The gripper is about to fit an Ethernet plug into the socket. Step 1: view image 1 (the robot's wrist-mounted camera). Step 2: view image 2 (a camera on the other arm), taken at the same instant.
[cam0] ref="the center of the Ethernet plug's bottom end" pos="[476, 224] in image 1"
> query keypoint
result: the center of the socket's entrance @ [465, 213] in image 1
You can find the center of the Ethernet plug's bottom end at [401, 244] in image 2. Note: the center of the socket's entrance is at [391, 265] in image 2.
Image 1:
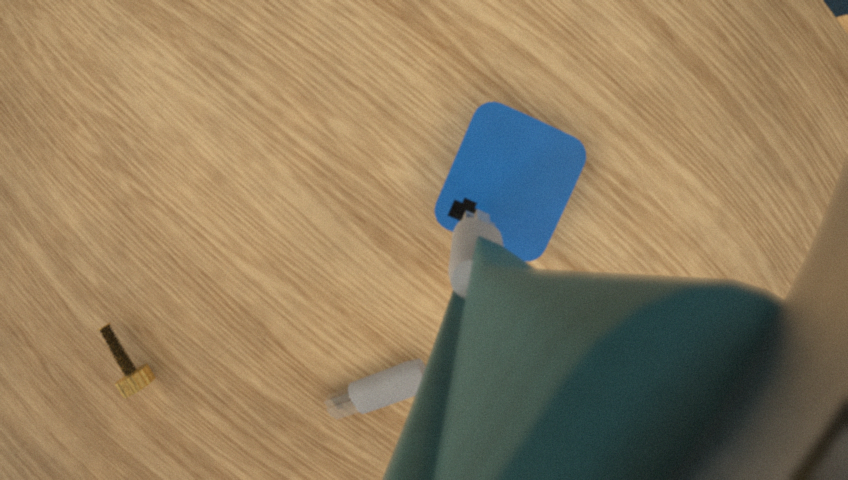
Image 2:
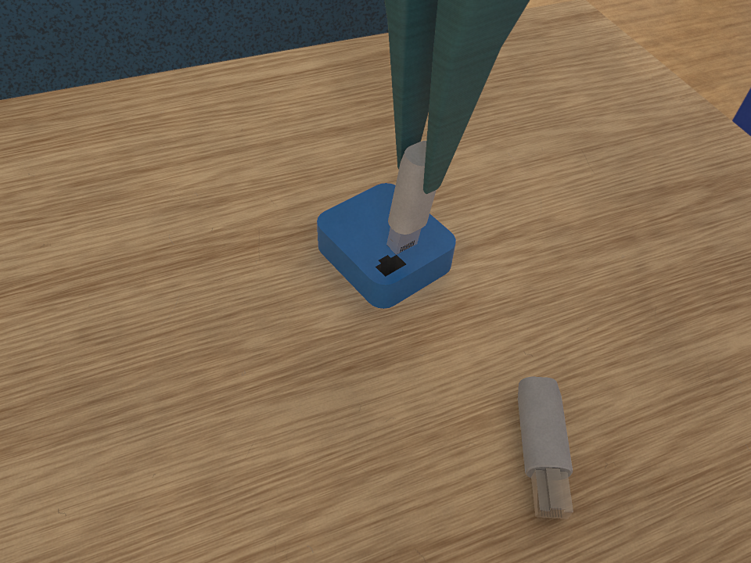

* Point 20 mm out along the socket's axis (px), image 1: [465, 223]
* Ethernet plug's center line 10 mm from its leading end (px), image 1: [477, 232]
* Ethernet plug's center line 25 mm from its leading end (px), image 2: [411, 204]
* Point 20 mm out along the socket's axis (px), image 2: [393, 233]
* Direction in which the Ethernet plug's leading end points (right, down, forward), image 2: [-0.13, 0.59, 0.80]
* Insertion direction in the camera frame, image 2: [-0.04, 0.64, 0.77]
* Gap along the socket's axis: 10.8 mm
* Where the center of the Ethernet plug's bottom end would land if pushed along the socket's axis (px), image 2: [400, 261]
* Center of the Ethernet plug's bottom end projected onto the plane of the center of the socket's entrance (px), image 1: [476, 219]

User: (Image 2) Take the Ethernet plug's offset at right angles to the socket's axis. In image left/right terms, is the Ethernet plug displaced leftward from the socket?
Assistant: No

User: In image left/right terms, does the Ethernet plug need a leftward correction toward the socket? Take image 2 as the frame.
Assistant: Yes

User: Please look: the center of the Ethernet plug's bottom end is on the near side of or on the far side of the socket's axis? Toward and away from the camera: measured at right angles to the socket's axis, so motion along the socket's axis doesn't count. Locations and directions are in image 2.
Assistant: Far side

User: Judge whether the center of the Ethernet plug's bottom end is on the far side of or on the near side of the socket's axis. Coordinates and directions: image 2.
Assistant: Far side

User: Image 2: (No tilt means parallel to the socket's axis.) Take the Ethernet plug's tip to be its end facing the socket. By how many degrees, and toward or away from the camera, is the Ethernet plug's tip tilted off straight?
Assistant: 3 degrees, away from the camera.

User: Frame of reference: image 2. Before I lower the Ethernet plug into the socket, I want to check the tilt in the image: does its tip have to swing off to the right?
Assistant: Yes
